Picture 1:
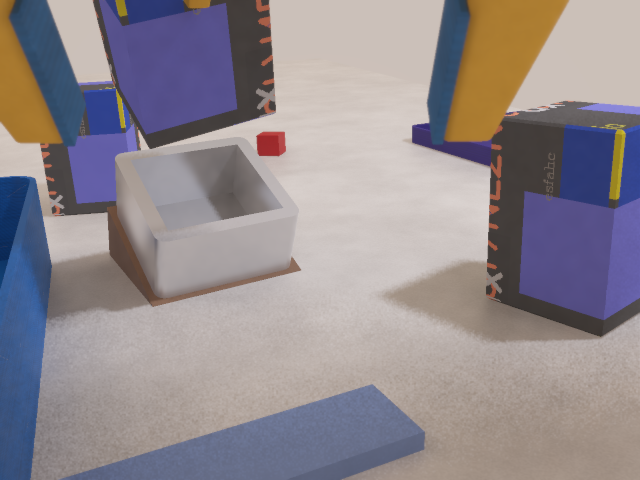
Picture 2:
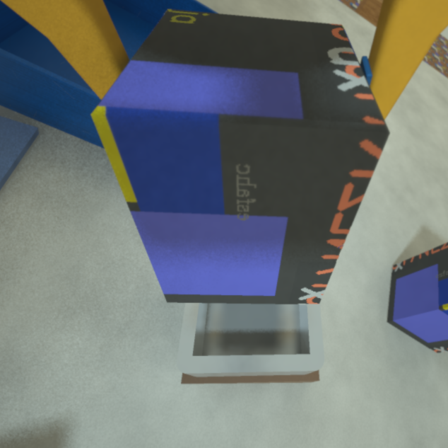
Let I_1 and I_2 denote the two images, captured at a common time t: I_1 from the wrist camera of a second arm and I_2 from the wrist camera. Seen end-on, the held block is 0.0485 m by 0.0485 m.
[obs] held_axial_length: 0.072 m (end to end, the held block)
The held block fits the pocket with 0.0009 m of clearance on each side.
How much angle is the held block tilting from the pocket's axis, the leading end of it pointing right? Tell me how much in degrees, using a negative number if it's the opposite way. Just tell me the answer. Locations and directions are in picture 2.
-1
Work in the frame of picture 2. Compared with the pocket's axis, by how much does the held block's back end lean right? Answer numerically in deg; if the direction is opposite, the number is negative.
+1
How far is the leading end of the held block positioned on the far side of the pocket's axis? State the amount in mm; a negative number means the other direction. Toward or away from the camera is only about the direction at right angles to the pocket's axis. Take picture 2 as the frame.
+8.7
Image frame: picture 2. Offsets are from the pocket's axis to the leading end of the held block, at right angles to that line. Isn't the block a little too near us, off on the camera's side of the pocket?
No
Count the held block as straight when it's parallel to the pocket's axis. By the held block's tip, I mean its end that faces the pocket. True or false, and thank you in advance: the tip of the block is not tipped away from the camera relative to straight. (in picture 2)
True
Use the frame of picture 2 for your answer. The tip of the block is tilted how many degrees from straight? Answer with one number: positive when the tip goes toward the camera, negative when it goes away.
+10°
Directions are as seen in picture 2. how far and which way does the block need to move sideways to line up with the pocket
2.1 mm right
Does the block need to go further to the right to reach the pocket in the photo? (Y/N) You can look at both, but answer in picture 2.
Y
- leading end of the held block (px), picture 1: (192, 99)
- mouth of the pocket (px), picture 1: (205, 183)
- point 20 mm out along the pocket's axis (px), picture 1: (208, 144)
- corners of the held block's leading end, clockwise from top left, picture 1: (116, 86), (226, 58), (272, 114), (151, 148)
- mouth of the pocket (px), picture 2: (254, 294)
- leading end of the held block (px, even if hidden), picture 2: (248, 240)
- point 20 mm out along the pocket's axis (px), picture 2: (254, 281)
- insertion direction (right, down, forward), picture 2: [-0.08, 0.57, 0.82]
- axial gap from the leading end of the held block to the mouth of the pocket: 43.0 mm
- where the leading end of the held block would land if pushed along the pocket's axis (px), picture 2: (249, 276)
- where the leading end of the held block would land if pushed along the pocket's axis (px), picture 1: (188, 190)
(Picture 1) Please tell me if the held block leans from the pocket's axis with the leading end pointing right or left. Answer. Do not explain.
right
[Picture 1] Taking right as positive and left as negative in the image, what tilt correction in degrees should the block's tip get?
-10°
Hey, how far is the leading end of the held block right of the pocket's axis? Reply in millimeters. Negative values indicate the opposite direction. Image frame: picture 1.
-7.0
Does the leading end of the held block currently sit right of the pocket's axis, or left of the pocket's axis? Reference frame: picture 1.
left
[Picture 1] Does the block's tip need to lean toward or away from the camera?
It needs to lean toward the camera.
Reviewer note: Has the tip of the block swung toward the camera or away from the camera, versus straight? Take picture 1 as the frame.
The tip has swung 3° away from the camera.
